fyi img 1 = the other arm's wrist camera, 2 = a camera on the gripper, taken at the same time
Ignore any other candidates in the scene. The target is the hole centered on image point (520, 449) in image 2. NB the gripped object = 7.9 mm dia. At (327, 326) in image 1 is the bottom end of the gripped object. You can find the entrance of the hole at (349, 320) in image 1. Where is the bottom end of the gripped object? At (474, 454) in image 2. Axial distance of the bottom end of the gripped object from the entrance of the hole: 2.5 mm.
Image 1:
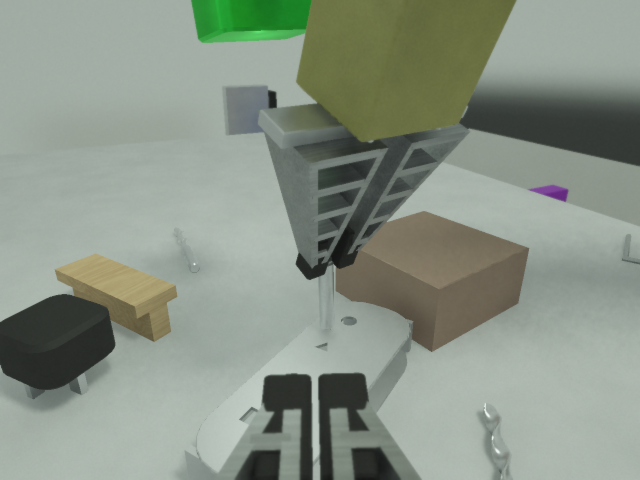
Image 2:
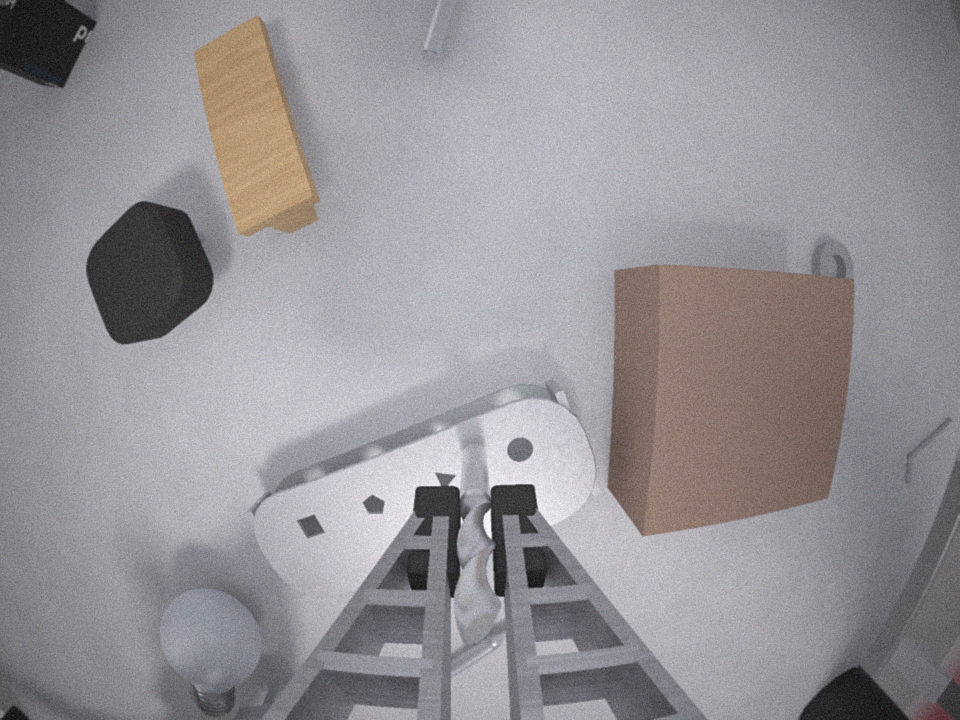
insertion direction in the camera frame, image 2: [-0.04, -0.15, 0.99]
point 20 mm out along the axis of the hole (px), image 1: (350, 288)
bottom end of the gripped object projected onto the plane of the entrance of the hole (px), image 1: (327, 330)
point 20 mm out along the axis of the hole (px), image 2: (528, 473)
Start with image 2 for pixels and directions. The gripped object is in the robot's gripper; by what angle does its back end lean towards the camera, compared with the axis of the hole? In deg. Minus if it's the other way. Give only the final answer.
2
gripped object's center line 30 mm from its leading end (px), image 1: (325, 274)
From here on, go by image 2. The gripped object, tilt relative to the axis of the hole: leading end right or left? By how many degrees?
right, 1°
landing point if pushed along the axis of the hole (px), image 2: (474, 451)
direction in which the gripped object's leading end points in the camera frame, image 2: [-0.02, -0.12, 0.99]
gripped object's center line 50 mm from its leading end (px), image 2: (476, 529)
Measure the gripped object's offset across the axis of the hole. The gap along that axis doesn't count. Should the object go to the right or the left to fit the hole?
It should go to the right.
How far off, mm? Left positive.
15 mm
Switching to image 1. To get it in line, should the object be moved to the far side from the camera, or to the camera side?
To the far side from the camera, 10 mm.
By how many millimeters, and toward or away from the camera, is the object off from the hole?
10 mm toward the camera.
